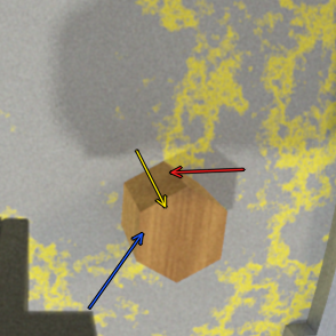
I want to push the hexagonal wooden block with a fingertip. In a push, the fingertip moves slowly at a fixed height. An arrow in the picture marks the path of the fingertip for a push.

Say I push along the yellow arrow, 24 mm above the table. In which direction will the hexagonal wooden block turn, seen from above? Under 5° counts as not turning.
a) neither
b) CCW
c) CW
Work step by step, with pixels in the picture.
The push goes from (136, 150) to (165, 206).
In the picture, it goes mostly down.
The center of mass is at (170, 218). Projected to the push's height, it's at (173, 223).
The push's line passes through the center of mass.
Pushing down, through the center of mass, slides it with almost no turn.
Answer: a
